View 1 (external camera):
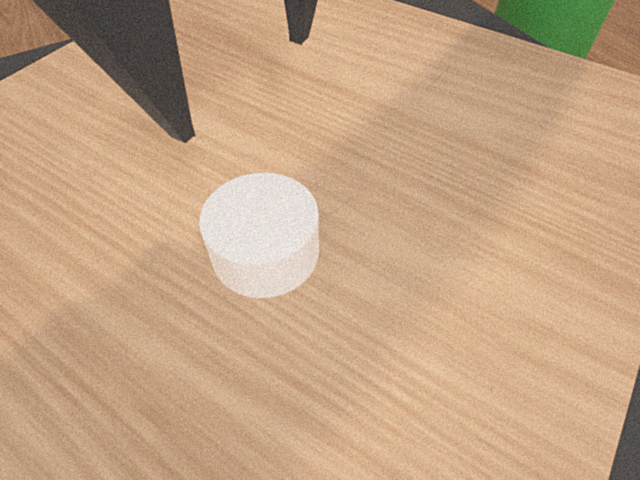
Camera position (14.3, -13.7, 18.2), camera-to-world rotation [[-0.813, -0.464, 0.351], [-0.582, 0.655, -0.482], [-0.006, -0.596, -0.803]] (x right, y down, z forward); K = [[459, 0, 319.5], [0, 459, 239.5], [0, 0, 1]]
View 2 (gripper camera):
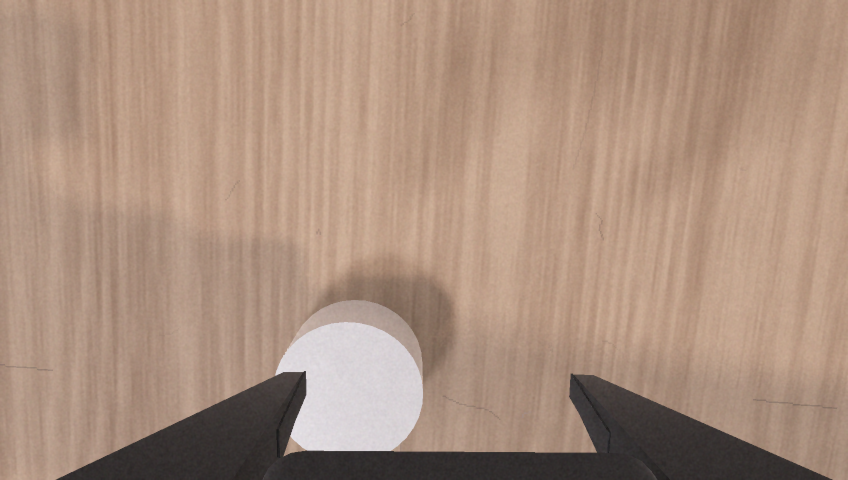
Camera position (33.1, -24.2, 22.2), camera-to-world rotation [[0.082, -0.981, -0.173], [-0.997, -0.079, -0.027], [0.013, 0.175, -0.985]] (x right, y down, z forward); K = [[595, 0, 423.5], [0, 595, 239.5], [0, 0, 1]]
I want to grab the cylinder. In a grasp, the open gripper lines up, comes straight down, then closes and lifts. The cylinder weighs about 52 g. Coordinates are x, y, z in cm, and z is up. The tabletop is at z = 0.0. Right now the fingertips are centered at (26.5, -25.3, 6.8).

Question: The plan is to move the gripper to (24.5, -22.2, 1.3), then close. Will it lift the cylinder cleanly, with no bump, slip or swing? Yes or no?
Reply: Yes

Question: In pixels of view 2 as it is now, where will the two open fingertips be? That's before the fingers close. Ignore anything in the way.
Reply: (245, 364) and (441, 366)

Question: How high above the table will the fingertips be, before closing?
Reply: 1.3 cm

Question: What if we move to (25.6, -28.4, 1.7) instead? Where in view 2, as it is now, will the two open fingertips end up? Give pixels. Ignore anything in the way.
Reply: (415, 352) and (613, 354)
